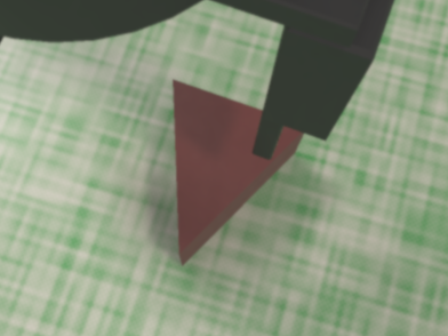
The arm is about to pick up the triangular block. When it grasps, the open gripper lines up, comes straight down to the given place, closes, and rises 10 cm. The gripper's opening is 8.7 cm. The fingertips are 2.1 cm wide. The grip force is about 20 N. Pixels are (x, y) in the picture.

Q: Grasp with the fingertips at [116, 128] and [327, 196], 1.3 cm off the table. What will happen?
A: It's held firmly, and lifts cleanly.
